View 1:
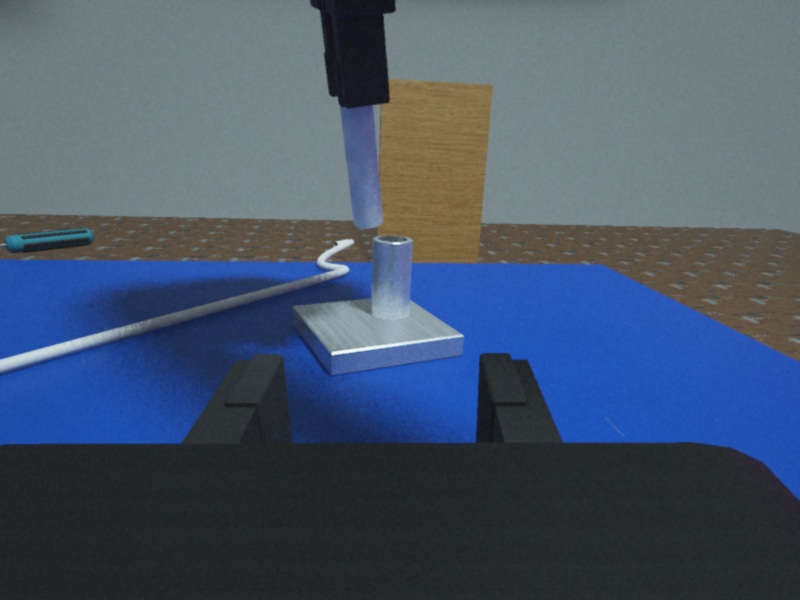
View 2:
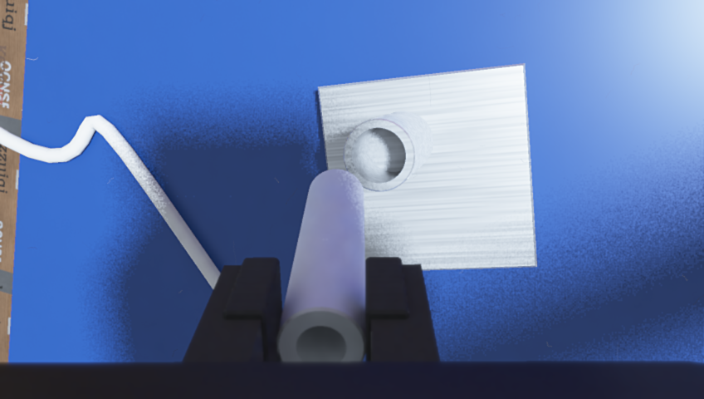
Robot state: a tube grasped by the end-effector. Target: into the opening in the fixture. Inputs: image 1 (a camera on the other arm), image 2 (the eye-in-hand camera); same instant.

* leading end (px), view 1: [368, 222]
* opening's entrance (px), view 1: [392, 239]
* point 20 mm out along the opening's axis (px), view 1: [394, 202]
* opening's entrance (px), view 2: [378, 155]
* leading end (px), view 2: [336, 195]
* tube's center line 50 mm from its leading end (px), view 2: [328, 278]
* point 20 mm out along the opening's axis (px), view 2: [362, 164]
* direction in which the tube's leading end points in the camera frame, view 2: [0.01, -0.36, 0.93]
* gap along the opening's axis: 7.6 mm
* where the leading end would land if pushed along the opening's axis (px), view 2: [343, 190]
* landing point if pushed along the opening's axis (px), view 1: [368, 235]
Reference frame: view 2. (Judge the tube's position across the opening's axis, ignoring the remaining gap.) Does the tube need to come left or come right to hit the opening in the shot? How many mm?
Right, 10.9 mm
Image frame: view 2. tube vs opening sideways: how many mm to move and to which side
10.9 mm, right
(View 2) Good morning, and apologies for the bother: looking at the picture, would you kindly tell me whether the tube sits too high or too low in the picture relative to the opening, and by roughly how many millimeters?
Too low, by 11.1 mm
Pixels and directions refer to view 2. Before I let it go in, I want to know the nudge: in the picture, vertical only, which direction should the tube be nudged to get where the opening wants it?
Up
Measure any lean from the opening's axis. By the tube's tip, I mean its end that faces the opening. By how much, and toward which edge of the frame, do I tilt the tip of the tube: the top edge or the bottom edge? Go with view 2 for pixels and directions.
10° toward the bottom edge
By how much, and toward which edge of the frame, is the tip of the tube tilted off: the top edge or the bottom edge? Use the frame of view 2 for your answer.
10° toward the top edge
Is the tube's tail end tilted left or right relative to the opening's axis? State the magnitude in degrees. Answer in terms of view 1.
left, 6°
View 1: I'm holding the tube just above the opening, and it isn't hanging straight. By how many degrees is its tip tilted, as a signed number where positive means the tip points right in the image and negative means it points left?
6°
